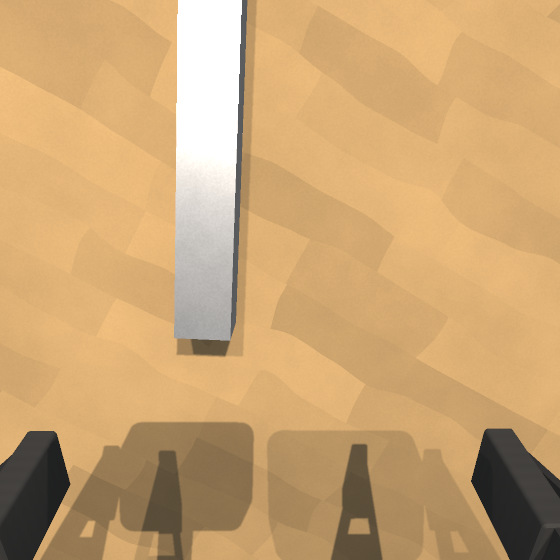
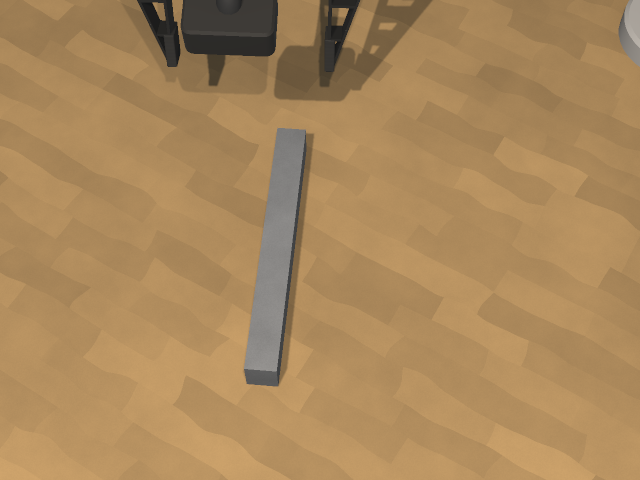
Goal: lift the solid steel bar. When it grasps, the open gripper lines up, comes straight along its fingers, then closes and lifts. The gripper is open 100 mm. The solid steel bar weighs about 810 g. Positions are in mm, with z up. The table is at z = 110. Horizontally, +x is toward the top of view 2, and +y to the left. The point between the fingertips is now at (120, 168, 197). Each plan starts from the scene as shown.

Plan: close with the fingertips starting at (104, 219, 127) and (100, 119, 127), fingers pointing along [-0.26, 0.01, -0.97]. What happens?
It swings in the fingers, since they grip too far from its center of mass.

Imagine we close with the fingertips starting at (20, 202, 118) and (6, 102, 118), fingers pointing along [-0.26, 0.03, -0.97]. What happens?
It's held firmly, and lifts cleanly.

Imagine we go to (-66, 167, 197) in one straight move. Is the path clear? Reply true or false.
true
